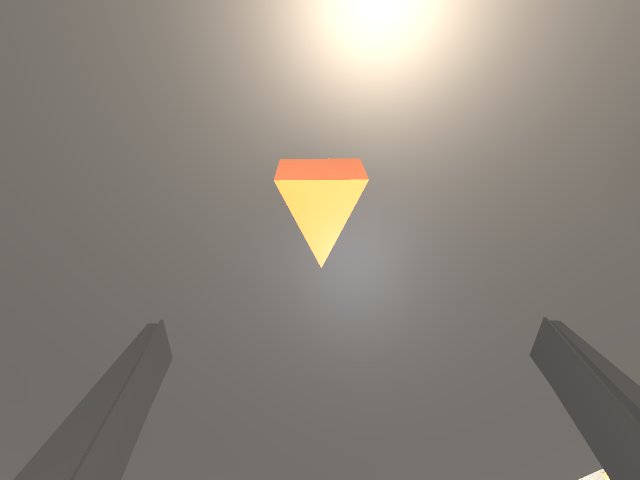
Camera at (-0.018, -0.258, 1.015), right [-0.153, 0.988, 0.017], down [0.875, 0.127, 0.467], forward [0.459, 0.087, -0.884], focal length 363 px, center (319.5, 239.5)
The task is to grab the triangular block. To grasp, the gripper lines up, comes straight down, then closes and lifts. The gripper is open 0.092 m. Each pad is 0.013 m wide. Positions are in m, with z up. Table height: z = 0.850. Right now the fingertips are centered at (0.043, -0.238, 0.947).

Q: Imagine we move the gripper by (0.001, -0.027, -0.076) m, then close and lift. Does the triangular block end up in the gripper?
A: Yes.

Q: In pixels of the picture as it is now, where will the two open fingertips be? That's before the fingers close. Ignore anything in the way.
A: (165, 207) and (380, 207)
